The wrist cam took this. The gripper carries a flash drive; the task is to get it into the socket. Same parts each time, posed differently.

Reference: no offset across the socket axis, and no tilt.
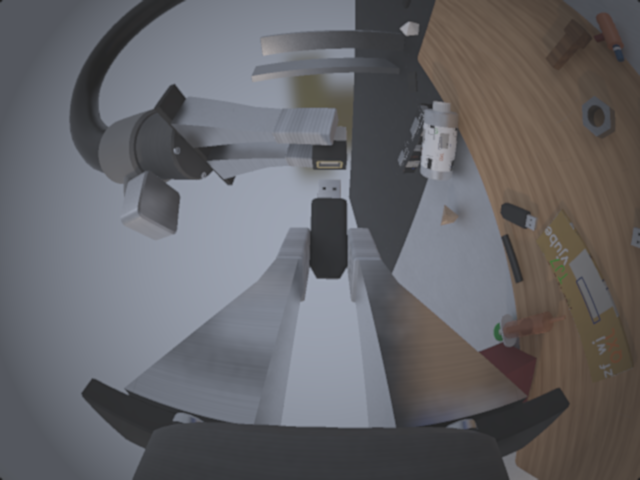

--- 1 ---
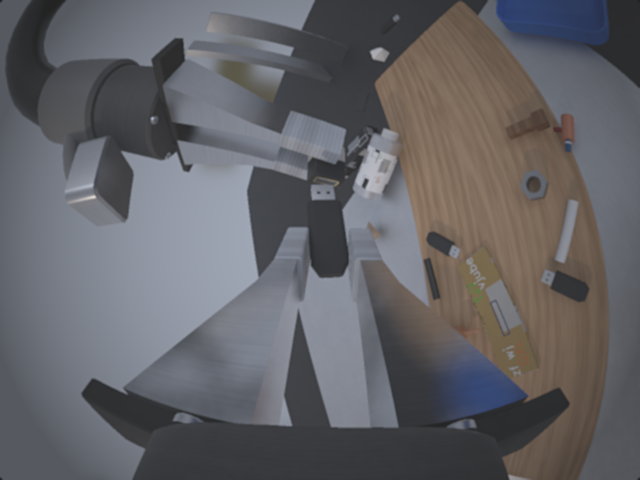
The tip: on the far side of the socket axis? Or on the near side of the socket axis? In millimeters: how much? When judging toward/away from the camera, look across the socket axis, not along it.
0 mm
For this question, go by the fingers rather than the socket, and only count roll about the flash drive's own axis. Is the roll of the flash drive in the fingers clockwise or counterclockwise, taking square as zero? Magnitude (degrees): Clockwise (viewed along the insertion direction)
Clockwise, 7°
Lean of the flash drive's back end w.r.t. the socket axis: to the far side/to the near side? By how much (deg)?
Near side, 10°
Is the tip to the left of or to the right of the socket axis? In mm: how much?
Left, 2 mm
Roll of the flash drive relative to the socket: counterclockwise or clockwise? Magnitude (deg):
Counterclockwise, 19°
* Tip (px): [322, 186]
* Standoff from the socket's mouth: 3 mm

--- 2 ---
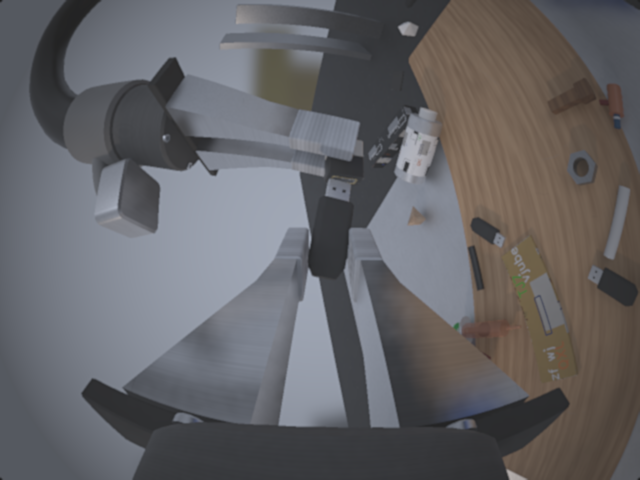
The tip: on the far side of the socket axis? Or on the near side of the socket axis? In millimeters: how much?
Far side, 1 mm
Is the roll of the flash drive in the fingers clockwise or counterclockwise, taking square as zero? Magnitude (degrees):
Clockwise, 13°
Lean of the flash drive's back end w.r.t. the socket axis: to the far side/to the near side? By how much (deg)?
Near side, 7°
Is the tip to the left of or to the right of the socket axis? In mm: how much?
Left, 2 mm
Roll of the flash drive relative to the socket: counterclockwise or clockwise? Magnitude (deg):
Counterclockwise, 1°
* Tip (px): [339, 182]
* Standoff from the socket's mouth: 1 mm

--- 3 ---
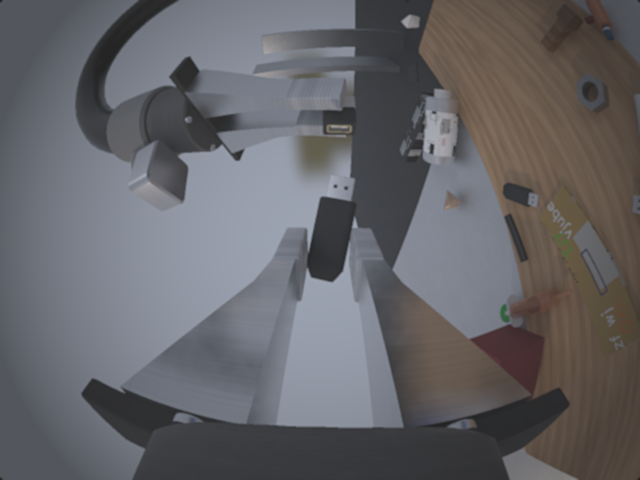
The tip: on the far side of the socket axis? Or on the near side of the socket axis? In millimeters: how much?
Near side, 3 mm
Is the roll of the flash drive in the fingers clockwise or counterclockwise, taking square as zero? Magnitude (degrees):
Counterclockwise, 7°
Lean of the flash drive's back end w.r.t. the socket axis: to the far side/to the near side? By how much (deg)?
Far side, 14°
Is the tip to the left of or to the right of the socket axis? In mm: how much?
Right, 2 mm
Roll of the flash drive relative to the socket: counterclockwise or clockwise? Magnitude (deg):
Counterclockwise, 6°
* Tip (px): [343, 177]
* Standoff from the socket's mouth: 35 mm

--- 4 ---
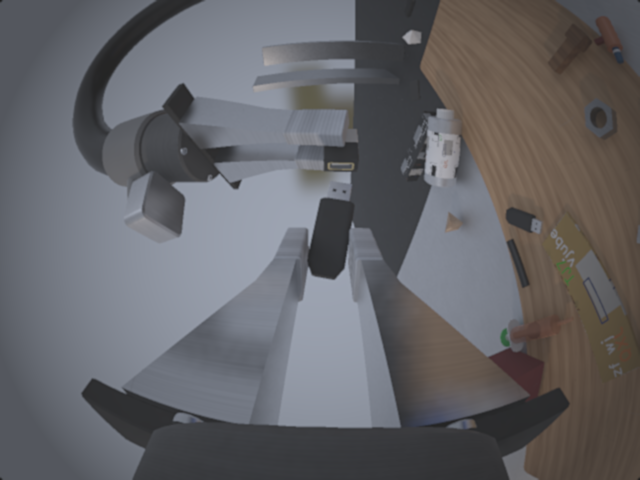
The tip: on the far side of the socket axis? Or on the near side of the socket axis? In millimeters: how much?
Far side, 4 mm
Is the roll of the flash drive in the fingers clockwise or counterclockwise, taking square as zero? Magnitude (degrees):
0°
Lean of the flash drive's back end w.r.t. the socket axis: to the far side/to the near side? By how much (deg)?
Near side, 2°
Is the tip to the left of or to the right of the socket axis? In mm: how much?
0 mm
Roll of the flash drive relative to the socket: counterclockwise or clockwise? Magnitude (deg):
0°
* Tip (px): [340, 184]
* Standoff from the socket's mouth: 10 mm

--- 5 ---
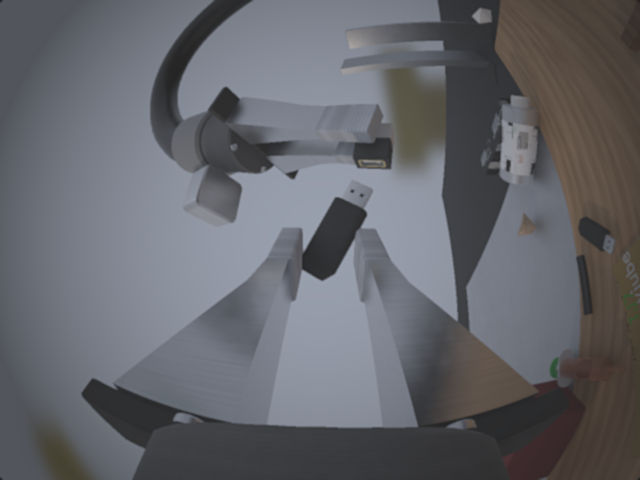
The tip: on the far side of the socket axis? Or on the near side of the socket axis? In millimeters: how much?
Far side, 1 mm
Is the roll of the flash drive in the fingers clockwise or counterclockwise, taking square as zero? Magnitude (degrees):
Counterclockwise, 13°
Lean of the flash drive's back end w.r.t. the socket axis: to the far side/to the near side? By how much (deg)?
Far side, 5°
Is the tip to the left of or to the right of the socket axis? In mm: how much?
Left, 3 mm
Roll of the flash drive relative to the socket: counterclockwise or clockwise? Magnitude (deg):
Clockwise, 8°
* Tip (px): [362, 185]
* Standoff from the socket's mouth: 13 mm

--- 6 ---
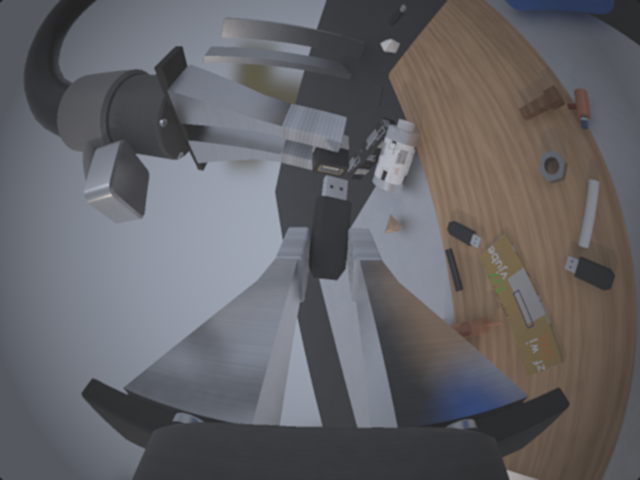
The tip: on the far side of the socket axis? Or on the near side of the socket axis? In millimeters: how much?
Near side, 8 mm
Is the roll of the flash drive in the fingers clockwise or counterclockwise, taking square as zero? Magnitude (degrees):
Clockwise, 20°
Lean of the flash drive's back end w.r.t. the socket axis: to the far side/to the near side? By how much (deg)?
Far side, 5°
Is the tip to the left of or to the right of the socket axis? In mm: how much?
Right, 3 mm
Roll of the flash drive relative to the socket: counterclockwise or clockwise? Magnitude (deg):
Clockwise, 1°
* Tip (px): [335, 179]
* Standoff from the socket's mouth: 11 mm

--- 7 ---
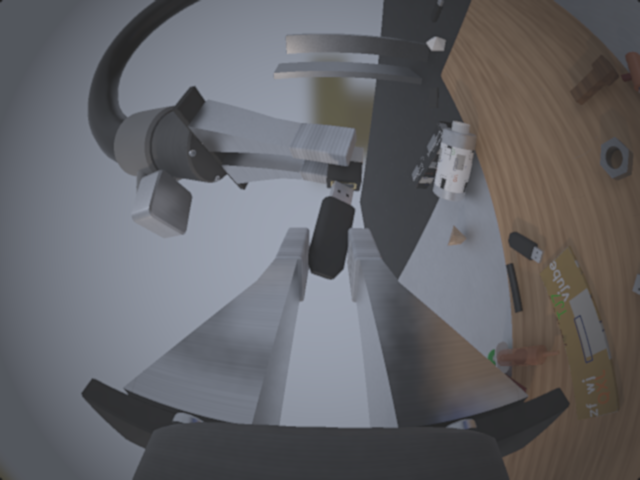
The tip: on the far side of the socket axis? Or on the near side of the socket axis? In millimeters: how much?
0 mm
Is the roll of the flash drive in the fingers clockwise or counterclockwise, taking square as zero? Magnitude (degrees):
Clockwise, 27°
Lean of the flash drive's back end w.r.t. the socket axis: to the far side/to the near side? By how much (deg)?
Near side, 8°
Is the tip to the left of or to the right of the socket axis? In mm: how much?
0 mm
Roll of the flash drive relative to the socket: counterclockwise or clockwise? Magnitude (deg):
Clockwise, 25°
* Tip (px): [343, 187]
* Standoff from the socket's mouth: 1 mm
